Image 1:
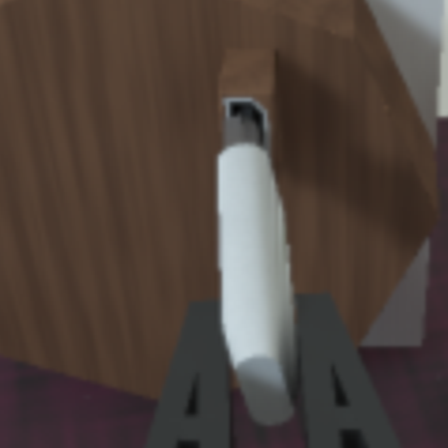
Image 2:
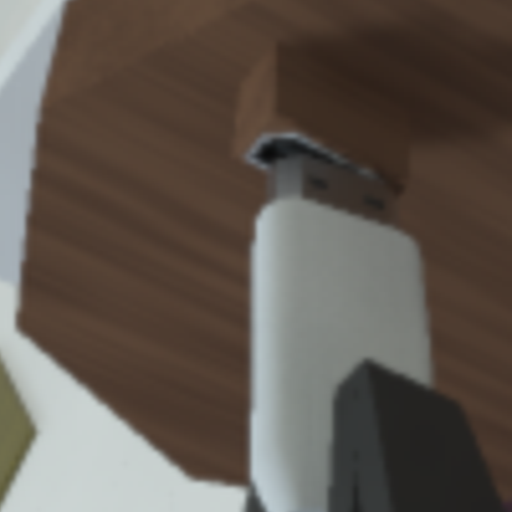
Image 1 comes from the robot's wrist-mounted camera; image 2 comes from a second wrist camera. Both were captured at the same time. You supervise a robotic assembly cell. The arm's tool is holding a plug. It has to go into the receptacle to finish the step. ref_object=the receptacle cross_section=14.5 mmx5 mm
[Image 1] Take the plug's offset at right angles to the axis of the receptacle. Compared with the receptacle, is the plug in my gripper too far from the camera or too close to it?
It's too far from the camera.
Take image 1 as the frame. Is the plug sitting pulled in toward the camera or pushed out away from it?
Pushed out away from the camera, 2 mm.
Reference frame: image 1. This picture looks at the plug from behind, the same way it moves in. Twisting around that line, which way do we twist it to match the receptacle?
Clockwise.
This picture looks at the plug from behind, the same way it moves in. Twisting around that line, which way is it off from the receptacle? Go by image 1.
Counterclockwise.
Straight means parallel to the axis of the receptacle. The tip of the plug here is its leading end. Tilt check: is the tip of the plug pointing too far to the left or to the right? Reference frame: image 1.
left
